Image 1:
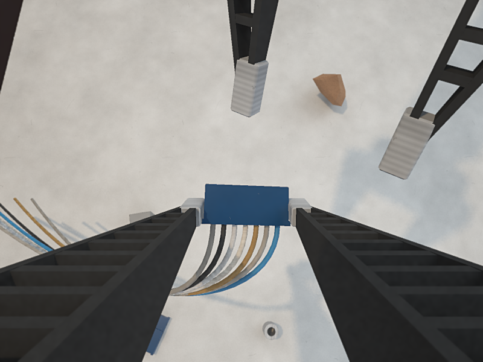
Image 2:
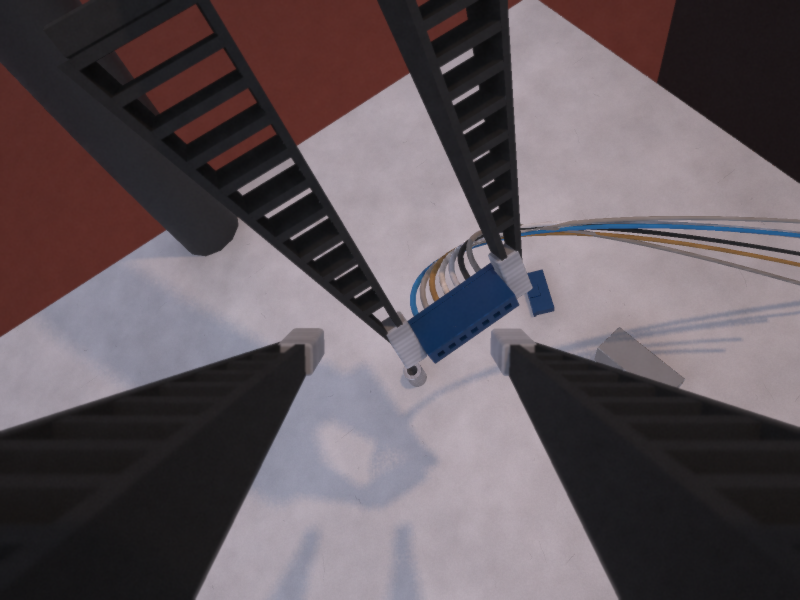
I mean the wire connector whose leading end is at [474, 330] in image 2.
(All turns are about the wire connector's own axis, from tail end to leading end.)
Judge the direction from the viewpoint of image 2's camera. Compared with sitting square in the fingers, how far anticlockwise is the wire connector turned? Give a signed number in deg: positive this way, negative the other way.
6
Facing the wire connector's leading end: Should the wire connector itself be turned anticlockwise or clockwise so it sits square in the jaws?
Clockwise
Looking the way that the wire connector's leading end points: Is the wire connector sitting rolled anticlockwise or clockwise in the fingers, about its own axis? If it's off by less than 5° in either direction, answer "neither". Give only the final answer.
Clockwise
